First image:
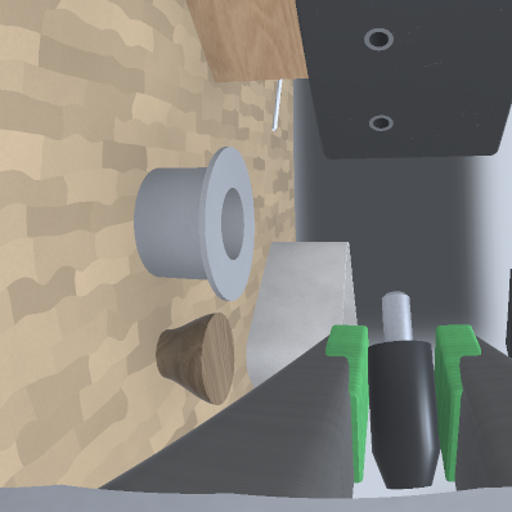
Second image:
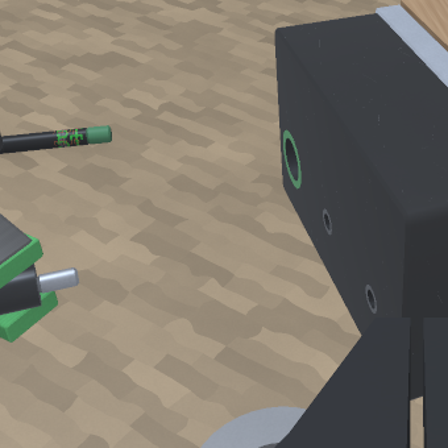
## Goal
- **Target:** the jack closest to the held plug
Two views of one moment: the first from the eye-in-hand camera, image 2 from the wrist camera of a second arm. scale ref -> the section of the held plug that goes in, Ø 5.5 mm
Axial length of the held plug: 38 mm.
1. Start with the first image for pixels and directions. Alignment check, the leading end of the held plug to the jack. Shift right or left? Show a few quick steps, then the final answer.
Tip at (395, 294), jack at (378, 39)
Gap along the axis ≈ 76.8 mm
Pushed straight in, it lands at (387, 39)
Its miss has a component of 8.1 px right
Scale that way ≈ 3.37 px/mm
Offset = 8.1 / 3.37 = 2.4 mm
=> Left

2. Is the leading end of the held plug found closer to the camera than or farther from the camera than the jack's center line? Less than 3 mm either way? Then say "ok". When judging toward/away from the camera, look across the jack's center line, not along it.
ok

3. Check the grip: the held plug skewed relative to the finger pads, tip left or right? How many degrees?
Left, 4 degrees

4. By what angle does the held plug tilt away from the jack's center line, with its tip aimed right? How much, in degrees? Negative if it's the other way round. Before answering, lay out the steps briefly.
Tip at (395, 294)
30 mm back along its center line: (406, 445)
If it were straight, that would be at (400, 445)
The difference has a component of 5.4 px right
At about 5.61 px/mm, that's 5.4 / 5.61 = 1.0 mm
Its tail end leans asin(1.0 / 30) = 2° that way, so its tip points left
=> -2
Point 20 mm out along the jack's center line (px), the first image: (379, 87)
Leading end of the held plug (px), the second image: (78, 275)
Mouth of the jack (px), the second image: (327, 221)
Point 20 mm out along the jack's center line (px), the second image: (267, 236)
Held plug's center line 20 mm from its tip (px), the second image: (3, 292)
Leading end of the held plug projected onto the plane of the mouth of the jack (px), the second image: (327, 216)
